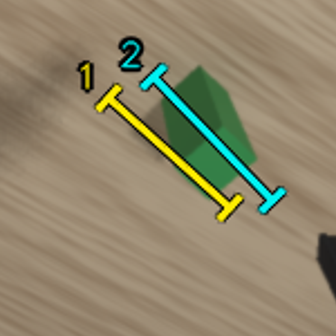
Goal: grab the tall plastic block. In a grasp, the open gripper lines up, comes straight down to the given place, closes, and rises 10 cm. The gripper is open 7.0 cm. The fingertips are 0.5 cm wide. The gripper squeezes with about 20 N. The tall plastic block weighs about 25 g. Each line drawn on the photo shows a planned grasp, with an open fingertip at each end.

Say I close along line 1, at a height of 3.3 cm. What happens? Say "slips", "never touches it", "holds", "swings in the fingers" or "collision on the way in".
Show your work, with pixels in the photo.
Open fingertips: (108, 97) and (229, 207)
Way in: clear.
Between the pads: nothing. They close 0.3 cm to the side of it.
Answer: never touches it
